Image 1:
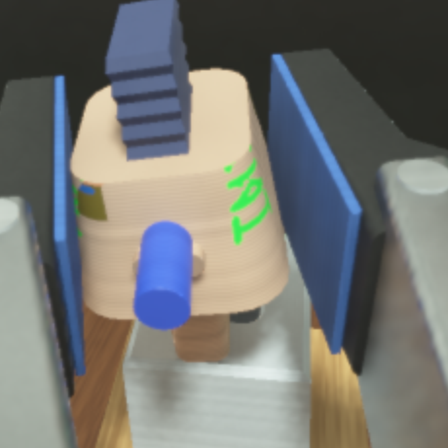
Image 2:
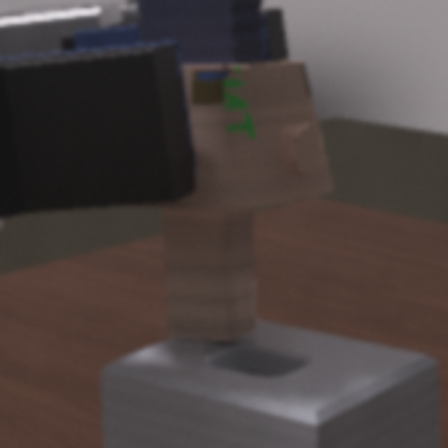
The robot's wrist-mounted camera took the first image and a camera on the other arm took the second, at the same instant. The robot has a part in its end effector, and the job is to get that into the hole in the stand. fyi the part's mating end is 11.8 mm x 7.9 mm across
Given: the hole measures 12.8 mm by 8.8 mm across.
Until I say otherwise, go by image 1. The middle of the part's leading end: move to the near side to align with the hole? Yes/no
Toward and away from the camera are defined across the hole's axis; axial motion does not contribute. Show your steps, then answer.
Image 1: bottom at (203, 333), hole at (233, 294)
Image 2: bottom at (212, 332), hole at (257, 360)
Let g be the gap along the axis, d the offset away from image 1's camera, and s the offset to the right in image 1
s ≈ -4.8 mm
In image 1 it looks -5.8 mm out along the axis: 0.78 g + 0.62 d + 0.02 s = -5.8
In image 2 it looks 4.0 mm out along the axis: 0.95 g - 0.17 d - 0.27 s = 4.0
Solving: g = 1.0 mm, d = -10.4 mm
Answer: no

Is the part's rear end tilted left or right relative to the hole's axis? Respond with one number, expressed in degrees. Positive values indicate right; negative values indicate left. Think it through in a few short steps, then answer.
Bottom at (203, 333)
50 mm back along its center line: (142, 25)
If it were straight, that would be at (183, 9)
The difference has a component of 40.7 px left
At about 8.62 px/mm, that's 40.7 / 8.62 = 4.7 mm
Its rear end leans asin(4.7 / 50) = 5° that way, so its bottom points right
Answer: -5

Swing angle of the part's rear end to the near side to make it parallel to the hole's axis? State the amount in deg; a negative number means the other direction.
-4

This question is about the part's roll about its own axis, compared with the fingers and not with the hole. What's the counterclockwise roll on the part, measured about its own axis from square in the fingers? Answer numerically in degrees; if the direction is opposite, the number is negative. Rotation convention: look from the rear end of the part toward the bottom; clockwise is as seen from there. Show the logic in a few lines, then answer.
Across its bottom, its midline runs from (178, 334) to (229, 331)
Square in the fingers, that would run from (179, 337) to (228, 328)
So it's rolled about 9° clockwise
Answer: -9

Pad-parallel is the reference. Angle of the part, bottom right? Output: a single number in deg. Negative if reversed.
7

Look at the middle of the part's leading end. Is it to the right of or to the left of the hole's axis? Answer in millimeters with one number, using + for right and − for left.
-4.8

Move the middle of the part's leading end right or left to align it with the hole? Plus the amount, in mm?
4.8 mm right

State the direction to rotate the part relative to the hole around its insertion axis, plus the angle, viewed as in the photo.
clockwise, 5°

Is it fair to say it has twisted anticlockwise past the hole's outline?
Yes
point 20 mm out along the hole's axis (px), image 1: (229, 187)
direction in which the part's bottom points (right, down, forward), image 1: [0.23, 0.82, 0.53]
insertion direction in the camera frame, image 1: [0.13, 0.87, 0.48]
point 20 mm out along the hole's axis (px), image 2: (253, 212)
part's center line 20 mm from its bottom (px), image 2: (206, 188)
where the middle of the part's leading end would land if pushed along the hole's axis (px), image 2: (212, 339)
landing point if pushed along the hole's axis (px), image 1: (204, 338)

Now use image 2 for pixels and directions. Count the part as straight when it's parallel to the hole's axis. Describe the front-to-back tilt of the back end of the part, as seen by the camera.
Leaning away from the camera
